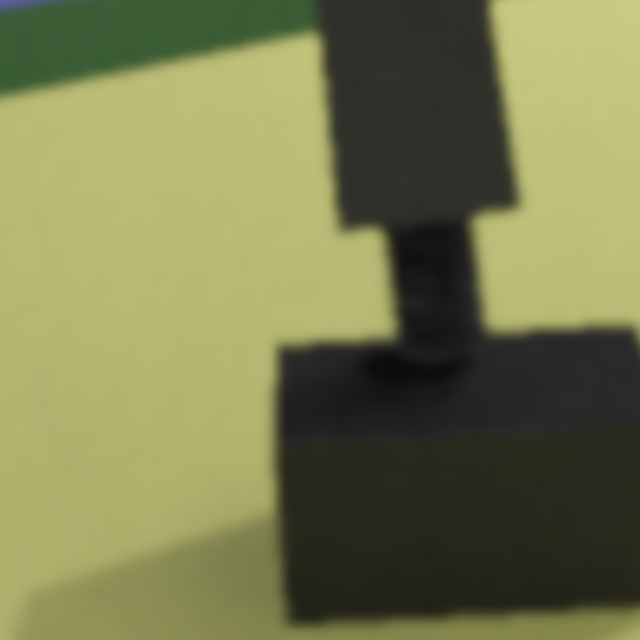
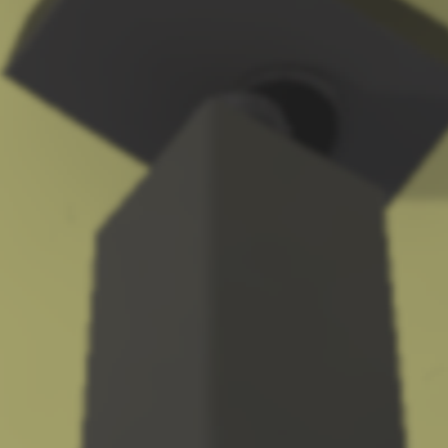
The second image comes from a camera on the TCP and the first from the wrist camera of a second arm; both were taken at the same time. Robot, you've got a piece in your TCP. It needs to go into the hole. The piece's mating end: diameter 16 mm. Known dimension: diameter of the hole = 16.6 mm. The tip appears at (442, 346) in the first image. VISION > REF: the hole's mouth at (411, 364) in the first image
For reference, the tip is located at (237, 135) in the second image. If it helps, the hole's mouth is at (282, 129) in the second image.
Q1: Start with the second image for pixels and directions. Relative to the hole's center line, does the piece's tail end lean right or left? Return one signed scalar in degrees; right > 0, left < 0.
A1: -1
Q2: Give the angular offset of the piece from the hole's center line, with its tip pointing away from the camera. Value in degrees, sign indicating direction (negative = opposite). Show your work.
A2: Tip at (237, 135)
50 mm back along its center line: (240, 336)
If it were straight, that would be at (246, 289)
The difference has a component of 48.6 px farther from the camera
At about 7.09 px/mm, that's 48.6 / 7.09 = 6.9 mm
Its tail end leans asin(6.9 / 50) = 8° that way, so its tip points closer to the camera
Final answer: -8
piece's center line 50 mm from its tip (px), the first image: (404, 38)
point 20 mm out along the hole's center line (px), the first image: (405, 246)
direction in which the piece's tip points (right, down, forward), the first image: [0.14, 0.97, 0.20]
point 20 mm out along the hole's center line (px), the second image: (290, 181)
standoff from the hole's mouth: 1.2 mm
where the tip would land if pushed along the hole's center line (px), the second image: (237, 132)
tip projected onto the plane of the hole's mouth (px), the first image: (442, 352)
